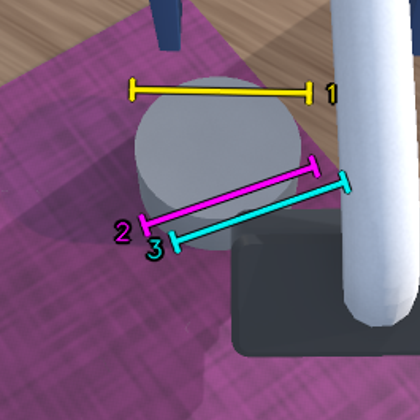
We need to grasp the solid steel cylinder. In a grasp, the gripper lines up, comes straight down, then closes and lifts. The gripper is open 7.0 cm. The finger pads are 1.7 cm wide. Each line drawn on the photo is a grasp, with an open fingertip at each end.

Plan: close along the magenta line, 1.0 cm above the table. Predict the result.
It's held firmly, and lifts cleanly.
